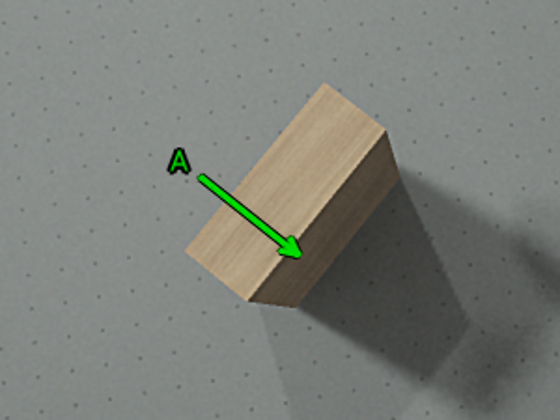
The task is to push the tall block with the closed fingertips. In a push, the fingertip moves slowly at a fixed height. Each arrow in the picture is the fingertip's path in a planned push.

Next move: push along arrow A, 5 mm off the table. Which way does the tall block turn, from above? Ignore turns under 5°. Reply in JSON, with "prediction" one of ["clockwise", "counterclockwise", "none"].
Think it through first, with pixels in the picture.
The push goes from (201, 177) to (297, 254).
In the picture, it goes mostly right.
The center of mass is at (308, 208). Projected to the push's height, it's at (323, 221).
The push's line passes below the center of mass.
Pushing right, below the center of mass, turns it counterclockwise.
Answer: {"prediction": "counterclockwise"}
